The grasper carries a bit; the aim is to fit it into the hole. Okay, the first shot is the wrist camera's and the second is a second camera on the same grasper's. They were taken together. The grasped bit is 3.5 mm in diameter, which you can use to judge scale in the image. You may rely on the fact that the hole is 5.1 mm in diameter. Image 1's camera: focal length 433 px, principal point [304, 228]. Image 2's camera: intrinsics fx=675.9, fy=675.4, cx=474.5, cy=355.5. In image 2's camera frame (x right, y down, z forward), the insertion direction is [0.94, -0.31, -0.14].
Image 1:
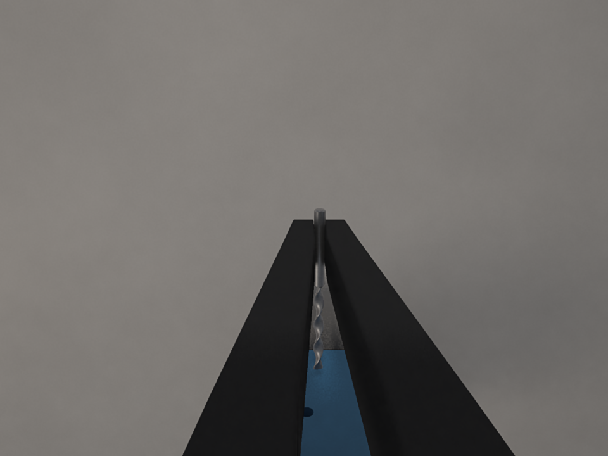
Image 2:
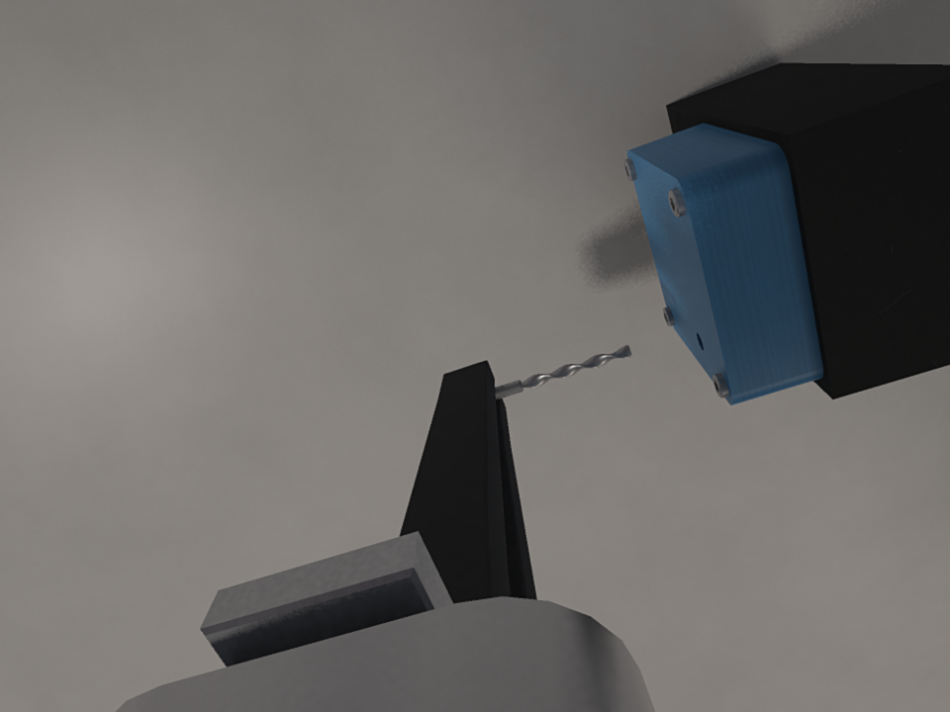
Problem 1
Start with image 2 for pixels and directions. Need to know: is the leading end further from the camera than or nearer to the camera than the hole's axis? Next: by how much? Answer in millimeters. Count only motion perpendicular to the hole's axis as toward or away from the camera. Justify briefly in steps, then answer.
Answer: Image 2: leading end at [630, 350], hole at [700, 341]
Image 1: leading end at [318, 367], hole at [306, 412]
Let g be the gap along the axis, d the offset away from image 2's camera, and s the offset downward in image 2
s ≈ -3.4 mm
In image 2 it looks 17.8 mm out along the axis: 0.98 g + 0.17 d = 17.8
In image 1 it looks 3.9 mm across the axis (right is positive): -0.45 d - 0.89 s = 3.9
Solving: g = 18.5 mm, d = -1.9 mm
Final answer: 1.9 mm nearer
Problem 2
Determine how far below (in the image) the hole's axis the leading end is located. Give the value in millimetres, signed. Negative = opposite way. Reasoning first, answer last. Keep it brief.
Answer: Leading end at [630, 350], hole at [700, 341]
Gap along the axis ≈ 18.4 mm
Pushed straight in, it lands at [697, 329]
Its miss has a component of 12.8 px toward the top of the picture
Scale that way ≈ 3.72 px/mm
Offset = 12.8 / 3.72 = 3.4 mm
Final answer: -3.4
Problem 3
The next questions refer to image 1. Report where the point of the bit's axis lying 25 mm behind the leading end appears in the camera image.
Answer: [318, 302]
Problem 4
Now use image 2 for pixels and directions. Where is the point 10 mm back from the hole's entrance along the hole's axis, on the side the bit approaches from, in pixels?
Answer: [663, 353]
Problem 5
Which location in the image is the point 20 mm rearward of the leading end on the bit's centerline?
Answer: [560, 373]
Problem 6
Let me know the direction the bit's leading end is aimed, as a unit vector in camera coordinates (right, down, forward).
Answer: [0.94, -0.31, -0.14]
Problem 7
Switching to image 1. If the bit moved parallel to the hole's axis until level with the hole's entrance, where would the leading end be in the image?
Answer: [317, 412]
